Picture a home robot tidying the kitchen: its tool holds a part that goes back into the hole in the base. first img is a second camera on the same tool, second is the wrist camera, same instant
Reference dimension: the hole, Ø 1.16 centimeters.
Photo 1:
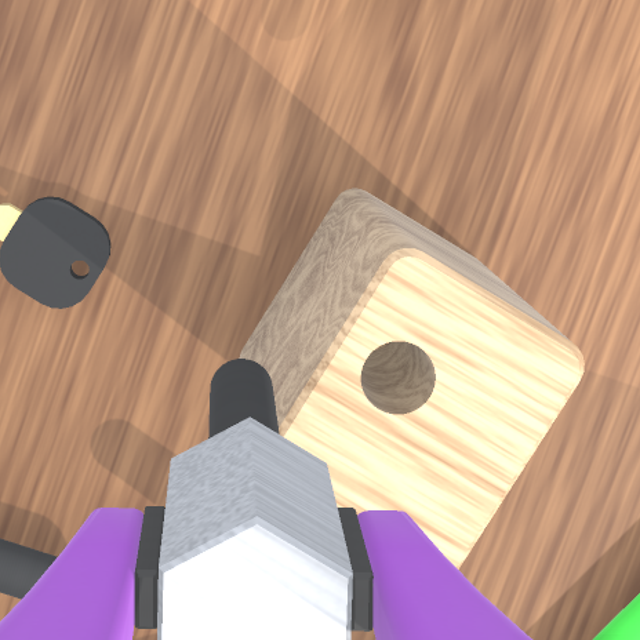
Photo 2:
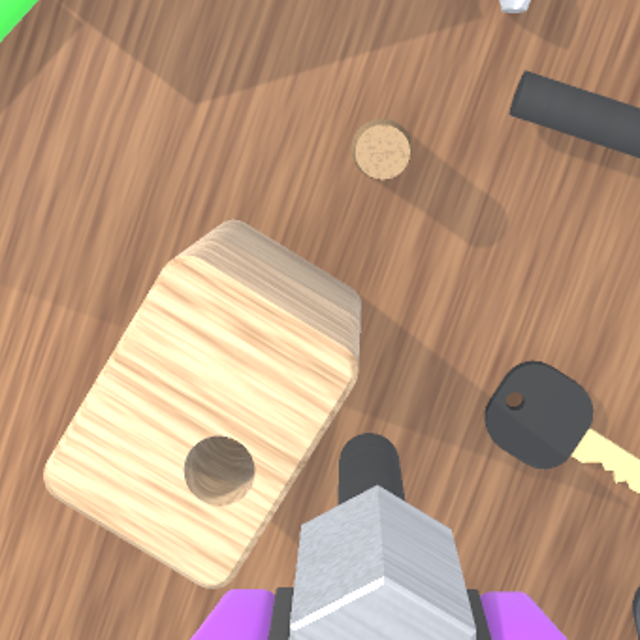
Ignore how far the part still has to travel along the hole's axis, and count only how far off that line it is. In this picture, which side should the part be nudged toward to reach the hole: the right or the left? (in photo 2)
It should be nudged toward the left.

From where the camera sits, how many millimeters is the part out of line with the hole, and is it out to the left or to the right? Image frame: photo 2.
23.3 mm, to the right

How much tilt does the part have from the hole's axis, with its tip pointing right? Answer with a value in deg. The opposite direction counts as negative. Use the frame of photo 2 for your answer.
-1

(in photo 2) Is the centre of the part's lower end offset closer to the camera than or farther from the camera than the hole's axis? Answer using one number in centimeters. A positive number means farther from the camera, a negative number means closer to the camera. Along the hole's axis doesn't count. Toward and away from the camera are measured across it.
-0.67

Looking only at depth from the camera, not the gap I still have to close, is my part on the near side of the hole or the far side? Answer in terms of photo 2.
It's on the near side.
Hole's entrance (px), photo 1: x=398, y=377
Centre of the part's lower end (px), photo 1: x=241, y=389
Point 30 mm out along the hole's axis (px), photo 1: x=437, y=450
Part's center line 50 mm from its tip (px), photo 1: x=249, y=533
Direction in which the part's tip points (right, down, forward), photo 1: [0.02, -0.07, 1.00]
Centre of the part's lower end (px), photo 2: x=369, y=462
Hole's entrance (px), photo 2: x=219, y=471
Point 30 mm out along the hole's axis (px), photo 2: x=189, y=541
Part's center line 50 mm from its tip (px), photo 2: x=376, y=596
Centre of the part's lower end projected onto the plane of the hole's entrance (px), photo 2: x=369, y=462
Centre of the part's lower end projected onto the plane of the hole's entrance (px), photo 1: x=241, y=388
